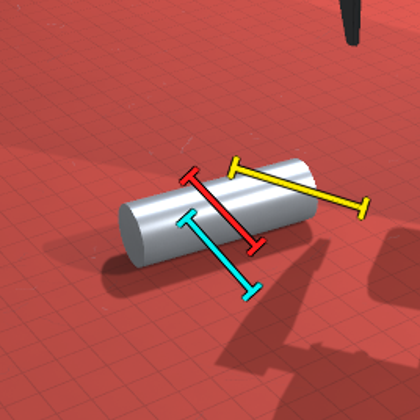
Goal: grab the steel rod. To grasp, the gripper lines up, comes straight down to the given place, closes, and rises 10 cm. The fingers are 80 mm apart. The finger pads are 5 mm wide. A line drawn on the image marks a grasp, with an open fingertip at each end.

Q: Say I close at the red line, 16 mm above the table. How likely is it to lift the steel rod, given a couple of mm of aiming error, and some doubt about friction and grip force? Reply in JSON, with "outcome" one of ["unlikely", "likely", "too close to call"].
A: {"outcome": "likely"}
